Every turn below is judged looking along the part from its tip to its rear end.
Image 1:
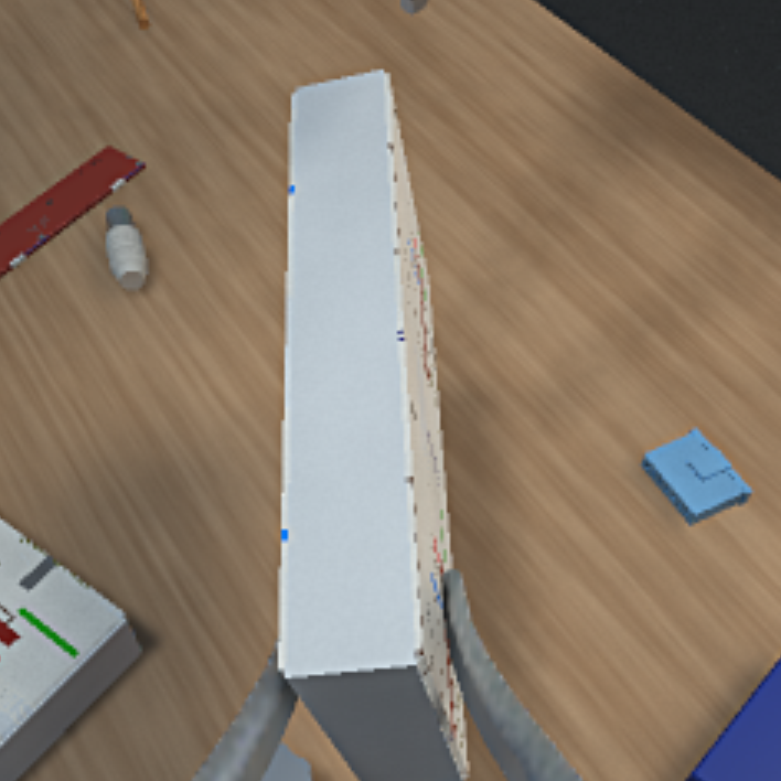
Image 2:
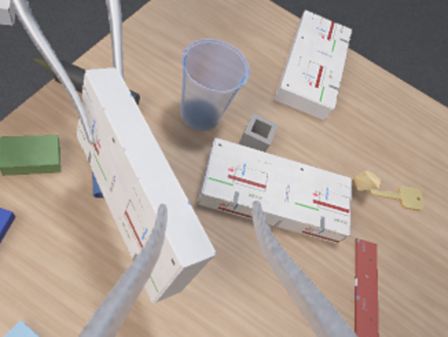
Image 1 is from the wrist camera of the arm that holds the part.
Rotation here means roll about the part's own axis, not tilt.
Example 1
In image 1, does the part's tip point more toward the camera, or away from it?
Away
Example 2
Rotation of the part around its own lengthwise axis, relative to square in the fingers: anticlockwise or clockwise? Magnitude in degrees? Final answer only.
Clockwise, 10°
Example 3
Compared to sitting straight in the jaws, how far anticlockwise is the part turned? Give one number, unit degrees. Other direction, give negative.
-10
